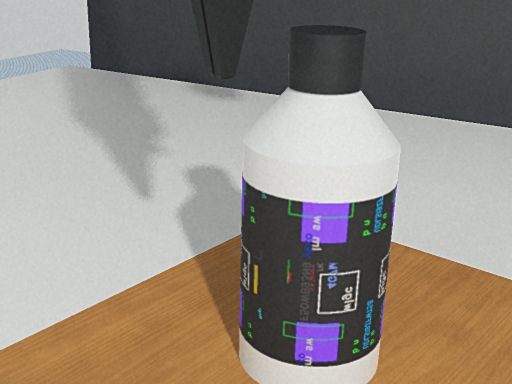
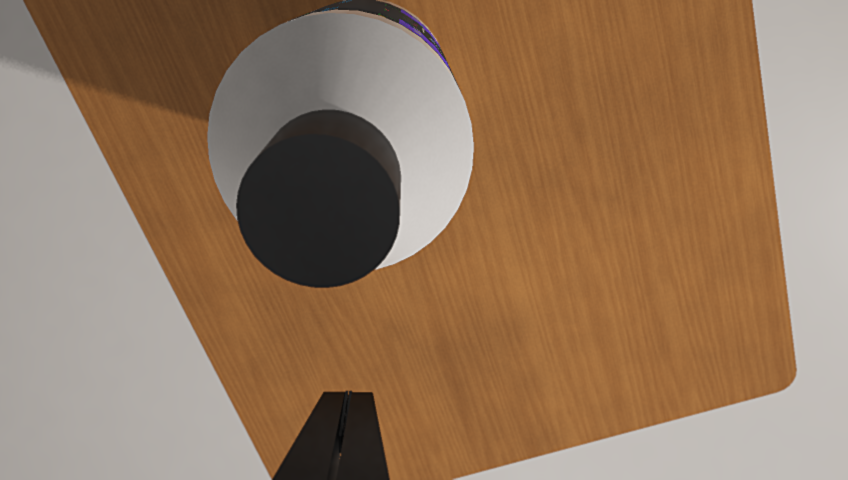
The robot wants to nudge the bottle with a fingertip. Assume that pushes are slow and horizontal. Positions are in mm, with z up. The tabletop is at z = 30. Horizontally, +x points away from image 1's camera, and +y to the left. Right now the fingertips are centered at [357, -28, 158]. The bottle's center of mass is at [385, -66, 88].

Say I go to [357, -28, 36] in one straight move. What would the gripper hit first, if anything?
The bottle

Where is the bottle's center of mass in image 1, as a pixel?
[315, 234]
